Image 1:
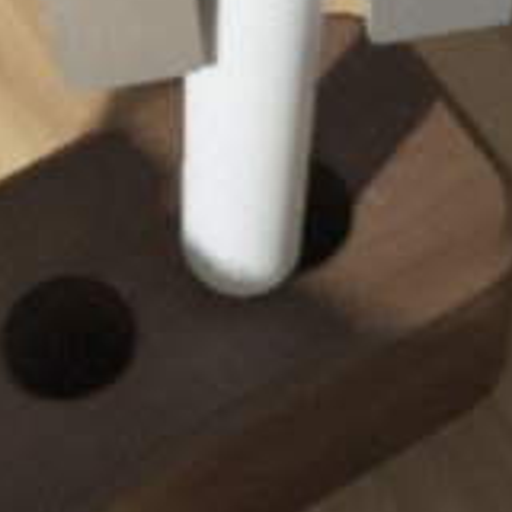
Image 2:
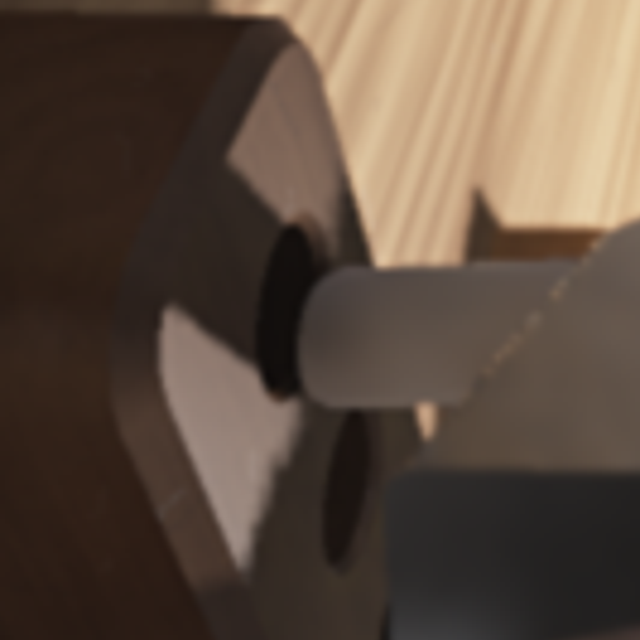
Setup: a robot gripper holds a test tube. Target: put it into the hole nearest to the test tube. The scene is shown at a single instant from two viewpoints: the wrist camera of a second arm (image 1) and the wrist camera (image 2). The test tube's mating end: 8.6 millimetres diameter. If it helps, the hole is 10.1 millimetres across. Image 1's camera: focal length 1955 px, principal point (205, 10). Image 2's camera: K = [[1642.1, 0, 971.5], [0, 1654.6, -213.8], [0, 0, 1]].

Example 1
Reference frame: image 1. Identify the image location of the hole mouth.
(288, 207)
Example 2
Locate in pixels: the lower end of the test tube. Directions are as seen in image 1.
(241, 250)
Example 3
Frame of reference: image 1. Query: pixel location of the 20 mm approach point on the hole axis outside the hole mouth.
(279, 68)
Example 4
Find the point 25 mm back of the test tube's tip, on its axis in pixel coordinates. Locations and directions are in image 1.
(252, 44)
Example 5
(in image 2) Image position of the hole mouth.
(294, 305)
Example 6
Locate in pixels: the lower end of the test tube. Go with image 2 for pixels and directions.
(328, 337)
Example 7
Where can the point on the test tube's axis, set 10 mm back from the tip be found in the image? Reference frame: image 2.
(476, 332)
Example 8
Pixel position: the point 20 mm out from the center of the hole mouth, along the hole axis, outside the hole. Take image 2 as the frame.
(614, 310)
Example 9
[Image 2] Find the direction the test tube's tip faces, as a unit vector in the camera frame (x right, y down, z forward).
[-0.99, 0.06, 0.09]
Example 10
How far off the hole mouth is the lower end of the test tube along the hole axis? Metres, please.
0.0006 m
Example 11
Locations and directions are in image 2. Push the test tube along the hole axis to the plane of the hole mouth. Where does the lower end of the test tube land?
(318, 337)
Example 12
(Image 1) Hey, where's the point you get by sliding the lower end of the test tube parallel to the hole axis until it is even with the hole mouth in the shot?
(241, 254)
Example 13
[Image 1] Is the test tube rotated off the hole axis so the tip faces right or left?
Left
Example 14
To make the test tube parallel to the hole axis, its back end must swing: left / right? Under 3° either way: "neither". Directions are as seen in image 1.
Left
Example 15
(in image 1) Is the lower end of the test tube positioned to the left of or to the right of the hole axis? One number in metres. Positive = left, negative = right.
0.0038
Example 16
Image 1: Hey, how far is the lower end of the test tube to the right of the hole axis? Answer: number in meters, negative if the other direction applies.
-0.0038
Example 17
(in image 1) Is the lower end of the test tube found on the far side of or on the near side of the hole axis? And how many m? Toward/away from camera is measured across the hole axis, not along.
Near side, 0.0036 m
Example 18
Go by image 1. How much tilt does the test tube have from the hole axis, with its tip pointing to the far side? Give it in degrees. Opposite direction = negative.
-5.1
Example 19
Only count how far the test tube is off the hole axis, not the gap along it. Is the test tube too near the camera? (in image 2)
No
